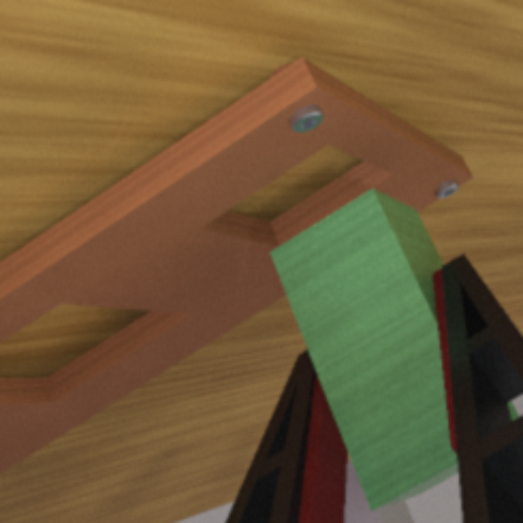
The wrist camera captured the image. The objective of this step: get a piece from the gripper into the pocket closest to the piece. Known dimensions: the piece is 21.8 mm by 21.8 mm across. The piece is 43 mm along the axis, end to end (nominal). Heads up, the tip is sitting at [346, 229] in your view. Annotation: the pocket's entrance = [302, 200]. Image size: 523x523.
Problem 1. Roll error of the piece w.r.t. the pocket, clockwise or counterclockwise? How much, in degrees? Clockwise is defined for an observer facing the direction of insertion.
clockwise, 2°

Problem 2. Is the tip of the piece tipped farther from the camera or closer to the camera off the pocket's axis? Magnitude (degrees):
0°

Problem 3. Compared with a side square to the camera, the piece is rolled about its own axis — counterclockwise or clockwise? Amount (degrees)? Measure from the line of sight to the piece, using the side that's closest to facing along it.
counterclockwise, 18°
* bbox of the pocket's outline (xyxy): [199, 144, 393, 246]
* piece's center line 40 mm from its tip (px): [444, 448]
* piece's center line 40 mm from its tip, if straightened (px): [444, 448]
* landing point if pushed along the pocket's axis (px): [328, 188]
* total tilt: 0°
